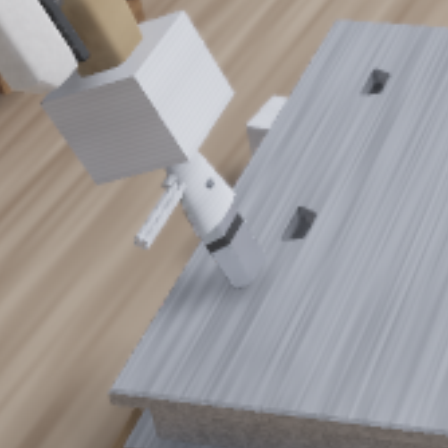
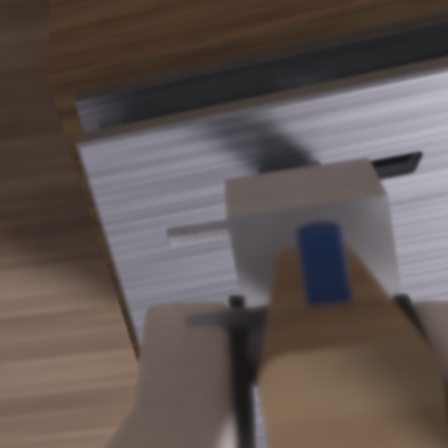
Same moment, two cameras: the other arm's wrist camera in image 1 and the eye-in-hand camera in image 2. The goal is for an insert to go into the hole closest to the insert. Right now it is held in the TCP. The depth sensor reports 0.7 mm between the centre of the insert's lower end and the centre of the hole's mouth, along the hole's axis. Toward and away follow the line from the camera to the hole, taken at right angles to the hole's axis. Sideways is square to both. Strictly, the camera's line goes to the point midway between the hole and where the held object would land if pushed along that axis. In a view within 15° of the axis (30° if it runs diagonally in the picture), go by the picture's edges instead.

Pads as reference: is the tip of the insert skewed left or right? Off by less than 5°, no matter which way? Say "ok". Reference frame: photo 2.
ok
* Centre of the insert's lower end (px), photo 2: (290,174)
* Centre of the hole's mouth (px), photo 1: (300,224)
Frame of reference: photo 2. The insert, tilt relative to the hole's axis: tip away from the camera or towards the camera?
Away
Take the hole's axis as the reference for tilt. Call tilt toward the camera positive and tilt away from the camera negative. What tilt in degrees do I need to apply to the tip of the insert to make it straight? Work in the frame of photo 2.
+22°
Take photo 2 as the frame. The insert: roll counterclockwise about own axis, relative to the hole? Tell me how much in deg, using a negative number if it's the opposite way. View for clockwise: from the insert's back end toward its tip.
-2
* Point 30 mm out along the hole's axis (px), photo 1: (266,12)
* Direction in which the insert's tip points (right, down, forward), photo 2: [0.14, -0.23, 0.96]
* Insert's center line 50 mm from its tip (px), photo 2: (344,380)
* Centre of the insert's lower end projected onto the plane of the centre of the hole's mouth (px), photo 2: (289,170)
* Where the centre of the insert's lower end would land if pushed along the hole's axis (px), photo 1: (253,275)
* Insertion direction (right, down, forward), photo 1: [0.04, 0.76, 0.65]
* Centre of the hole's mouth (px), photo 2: (389,167)
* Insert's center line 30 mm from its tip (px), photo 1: (119,67)
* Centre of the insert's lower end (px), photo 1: (252,270)
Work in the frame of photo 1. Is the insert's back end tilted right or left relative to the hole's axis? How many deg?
Left, 20°
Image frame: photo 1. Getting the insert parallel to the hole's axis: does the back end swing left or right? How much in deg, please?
Right, 20°
